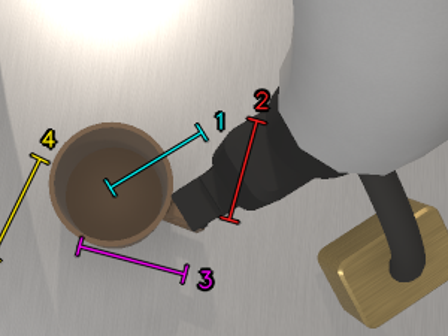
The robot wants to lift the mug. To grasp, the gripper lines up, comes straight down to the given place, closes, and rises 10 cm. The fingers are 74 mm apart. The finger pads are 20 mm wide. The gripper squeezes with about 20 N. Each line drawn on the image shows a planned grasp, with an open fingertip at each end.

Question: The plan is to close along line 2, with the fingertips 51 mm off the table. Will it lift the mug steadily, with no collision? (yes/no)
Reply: no
